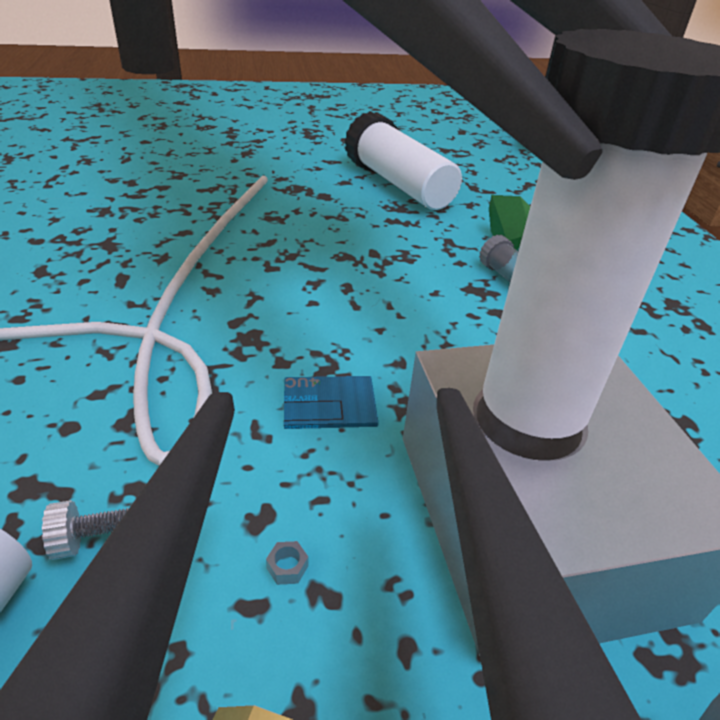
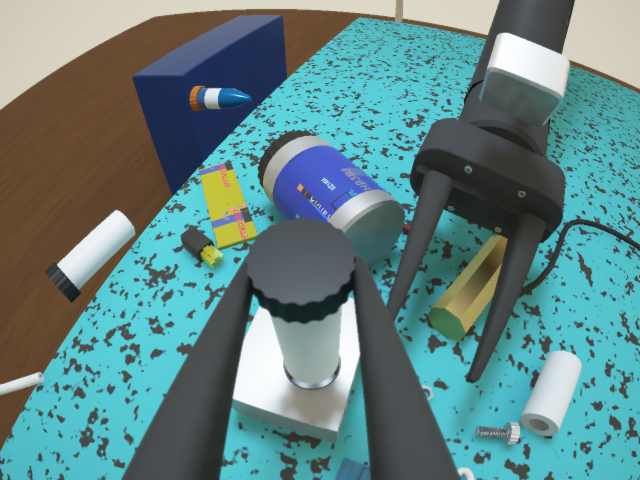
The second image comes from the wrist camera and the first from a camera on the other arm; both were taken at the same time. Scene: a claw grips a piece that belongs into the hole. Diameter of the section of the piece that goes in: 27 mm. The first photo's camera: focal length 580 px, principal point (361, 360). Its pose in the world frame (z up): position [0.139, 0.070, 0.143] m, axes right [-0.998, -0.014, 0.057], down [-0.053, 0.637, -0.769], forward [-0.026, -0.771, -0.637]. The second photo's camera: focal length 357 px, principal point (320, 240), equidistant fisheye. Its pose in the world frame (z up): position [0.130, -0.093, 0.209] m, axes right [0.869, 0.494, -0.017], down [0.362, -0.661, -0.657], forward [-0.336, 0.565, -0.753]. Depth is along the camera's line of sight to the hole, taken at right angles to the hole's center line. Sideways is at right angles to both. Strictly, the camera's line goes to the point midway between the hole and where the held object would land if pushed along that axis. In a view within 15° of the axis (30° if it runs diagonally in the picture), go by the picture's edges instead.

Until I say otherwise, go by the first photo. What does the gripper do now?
It's lined up and straight, so push it straight in.
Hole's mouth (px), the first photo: (529, 417)
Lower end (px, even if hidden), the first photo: (535, 401)
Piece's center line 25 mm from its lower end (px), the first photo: (562, 322)
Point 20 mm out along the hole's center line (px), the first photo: (550, 358)
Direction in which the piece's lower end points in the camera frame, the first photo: [-0.06, 0.77, 0.63]
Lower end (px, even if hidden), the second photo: (311, 358)
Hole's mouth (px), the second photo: (312, 362)
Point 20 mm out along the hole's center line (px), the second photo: (310, 346)
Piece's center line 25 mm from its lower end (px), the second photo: (309, 337)
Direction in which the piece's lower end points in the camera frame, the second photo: [0.02, 0.66, 0.75]
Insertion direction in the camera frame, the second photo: [0.02, 0.66, 0.75]
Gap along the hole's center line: 6 mm
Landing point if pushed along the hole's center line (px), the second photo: (312, 362)
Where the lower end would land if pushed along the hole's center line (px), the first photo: (529, 417)
